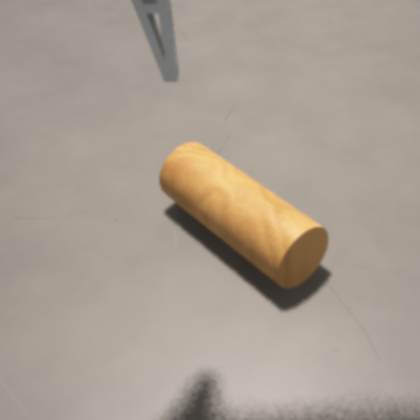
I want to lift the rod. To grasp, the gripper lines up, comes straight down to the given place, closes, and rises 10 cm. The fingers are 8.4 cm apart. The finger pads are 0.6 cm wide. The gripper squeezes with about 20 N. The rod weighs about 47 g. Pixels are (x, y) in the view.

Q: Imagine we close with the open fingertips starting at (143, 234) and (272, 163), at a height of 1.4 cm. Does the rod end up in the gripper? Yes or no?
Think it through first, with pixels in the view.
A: Way in: clear.
The fingers overlap it by 1.9 cm from their tips.
Width at the pads: 3.2 cm
Once gripped, the pads press on it head-on.
Weight: about 47 g
Center of mass: (239, 210), 2.1 cm horizontally from the middle of where it's gripped
The pads can hold that.
Answer: Yes
